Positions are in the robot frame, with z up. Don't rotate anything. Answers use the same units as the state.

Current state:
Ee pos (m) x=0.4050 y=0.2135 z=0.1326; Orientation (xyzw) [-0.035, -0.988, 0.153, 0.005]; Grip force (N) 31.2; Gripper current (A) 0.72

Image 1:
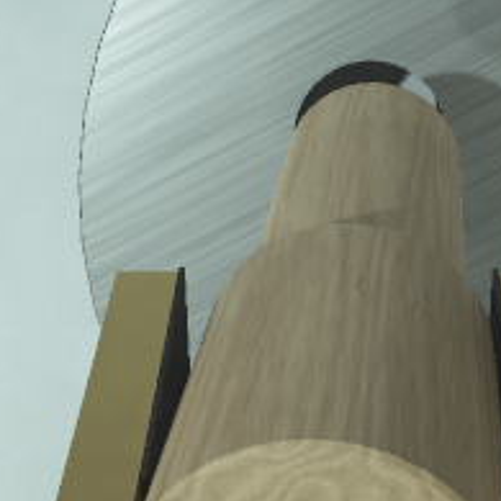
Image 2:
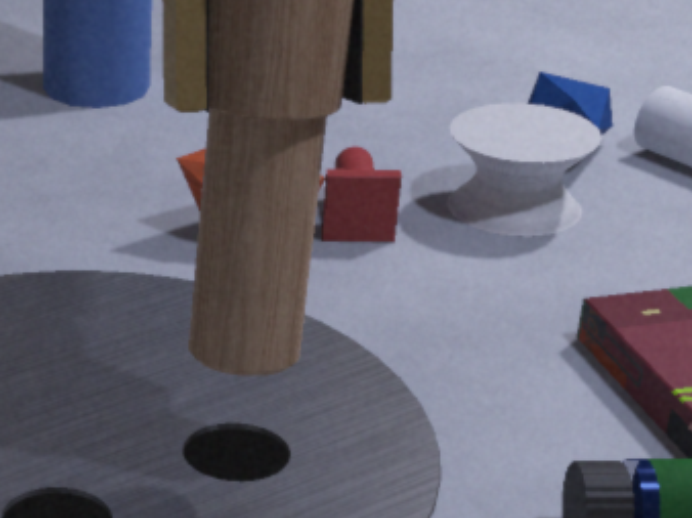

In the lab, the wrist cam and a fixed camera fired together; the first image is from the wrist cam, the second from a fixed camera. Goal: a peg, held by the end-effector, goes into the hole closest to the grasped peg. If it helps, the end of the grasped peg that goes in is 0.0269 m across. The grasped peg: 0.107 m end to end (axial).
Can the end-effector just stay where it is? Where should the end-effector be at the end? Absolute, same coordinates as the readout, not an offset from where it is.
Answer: x=0.4050 y=0.2135 z=0.1326
